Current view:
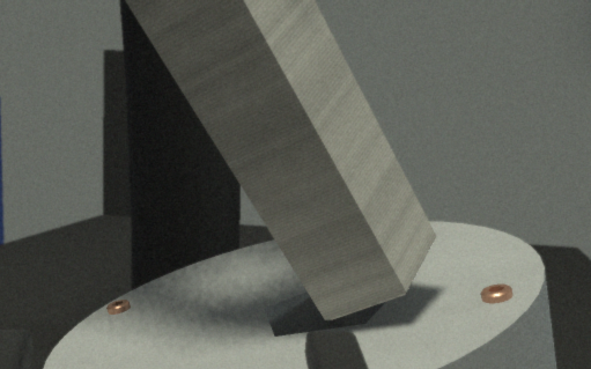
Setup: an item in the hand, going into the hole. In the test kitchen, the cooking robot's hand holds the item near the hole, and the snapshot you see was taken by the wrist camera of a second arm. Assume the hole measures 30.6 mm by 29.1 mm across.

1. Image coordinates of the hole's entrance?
[327, 306]
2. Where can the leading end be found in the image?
[373, 276]
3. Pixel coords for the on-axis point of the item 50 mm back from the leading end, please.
[249, 60]
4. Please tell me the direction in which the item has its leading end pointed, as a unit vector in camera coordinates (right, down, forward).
[0.51, 0.73, 0.46]
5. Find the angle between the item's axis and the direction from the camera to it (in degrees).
62°
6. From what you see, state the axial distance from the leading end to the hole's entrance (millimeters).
7 mm
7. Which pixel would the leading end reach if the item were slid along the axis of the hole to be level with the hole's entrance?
[379, 309]
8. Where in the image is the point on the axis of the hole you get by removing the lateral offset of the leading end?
[320, 274]
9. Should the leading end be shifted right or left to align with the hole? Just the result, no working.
Left
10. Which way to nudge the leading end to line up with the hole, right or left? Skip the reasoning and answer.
Left
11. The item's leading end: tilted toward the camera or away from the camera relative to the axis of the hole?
Away
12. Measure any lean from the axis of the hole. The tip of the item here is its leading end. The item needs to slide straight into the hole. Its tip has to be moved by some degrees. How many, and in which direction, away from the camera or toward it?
10 degrees, toward the camera.
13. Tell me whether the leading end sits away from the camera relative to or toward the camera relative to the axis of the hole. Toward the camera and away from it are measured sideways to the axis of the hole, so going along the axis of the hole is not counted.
Toward
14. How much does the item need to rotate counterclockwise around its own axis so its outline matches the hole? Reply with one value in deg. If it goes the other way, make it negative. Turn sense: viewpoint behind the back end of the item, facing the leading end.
+5
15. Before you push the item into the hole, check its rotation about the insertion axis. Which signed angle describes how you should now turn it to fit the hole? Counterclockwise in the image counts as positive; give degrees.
+5°
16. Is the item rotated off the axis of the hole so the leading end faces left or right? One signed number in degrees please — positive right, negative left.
+17
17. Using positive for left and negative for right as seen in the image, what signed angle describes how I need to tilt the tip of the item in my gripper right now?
17°
